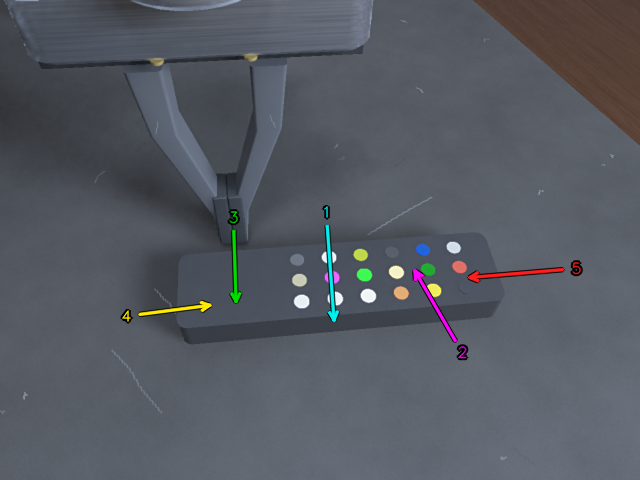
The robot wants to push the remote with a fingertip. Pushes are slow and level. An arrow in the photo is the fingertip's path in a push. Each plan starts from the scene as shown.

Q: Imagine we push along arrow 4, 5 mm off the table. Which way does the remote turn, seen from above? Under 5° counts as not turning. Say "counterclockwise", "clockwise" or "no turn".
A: no turn

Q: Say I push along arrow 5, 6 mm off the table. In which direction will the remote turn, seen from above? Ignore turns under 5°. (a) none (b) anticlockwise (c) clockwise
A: a
